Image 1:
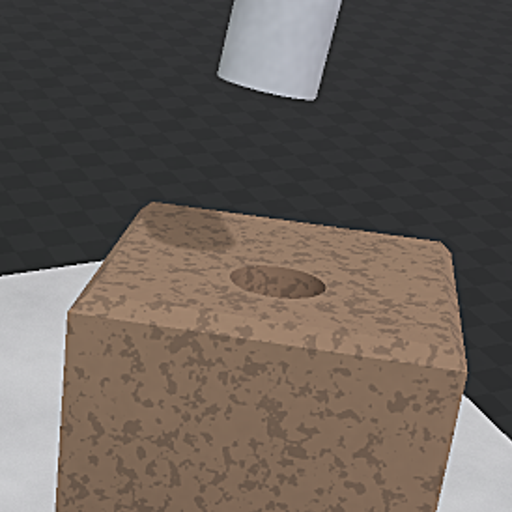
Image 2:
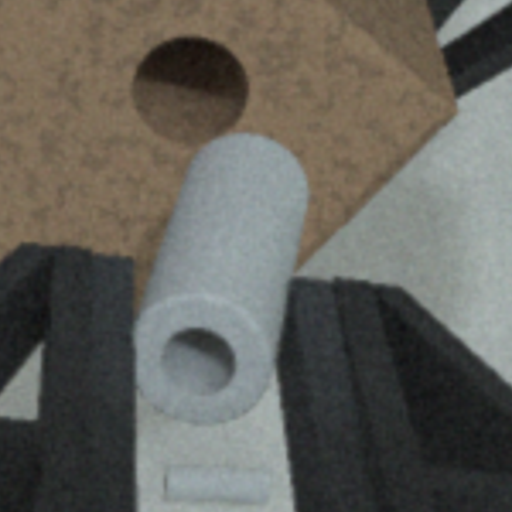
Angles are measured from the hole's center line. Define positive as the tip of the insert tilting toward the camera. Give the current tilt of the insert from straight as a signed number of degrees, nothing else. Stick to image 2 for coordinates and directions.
-2
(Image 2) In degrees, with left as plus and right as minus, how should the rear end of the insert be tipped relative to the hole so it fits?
-7°
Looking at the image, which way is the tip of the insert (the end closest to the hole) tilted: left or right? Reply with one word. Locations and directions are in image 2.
right
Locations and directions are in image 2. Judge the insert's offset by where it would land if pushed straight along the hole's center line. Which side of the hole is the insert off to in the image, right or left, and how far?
Right, 3 mm
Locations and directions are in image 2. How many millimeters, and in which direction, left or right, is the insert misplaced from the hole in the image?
3 mm, right
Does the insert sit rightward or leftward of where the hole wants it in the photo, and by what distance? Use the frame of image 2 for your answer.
Rightward, 3 mm
